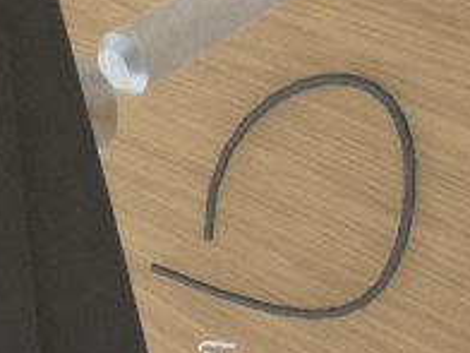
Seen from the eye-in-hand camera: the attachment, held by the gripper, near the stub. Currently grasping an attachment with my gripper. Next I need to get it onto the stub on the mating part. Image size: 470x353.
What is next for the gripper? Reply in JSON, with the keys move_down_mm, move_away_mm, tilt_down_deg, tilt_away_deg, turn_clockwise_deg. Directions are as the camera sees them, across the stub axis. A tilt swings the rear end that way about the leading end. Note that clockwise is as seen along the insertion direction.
{"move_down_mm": -1.8, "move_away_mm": -2.2, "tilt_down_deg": 18, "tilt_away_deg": 25, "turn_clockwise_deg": 0}
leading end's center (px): x=74, y=114
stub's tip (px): x=114, y=69
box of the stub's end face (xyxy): [98, 48, 129, 89]
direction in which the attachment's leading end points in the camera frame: [0.67, -0.02, 0.74]
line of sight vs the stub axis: 55.6 deg
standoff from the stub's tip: 5.3 mm
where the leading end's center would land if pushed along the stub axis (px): x=112, y=90
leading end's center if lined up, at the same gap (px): x=75, y=92
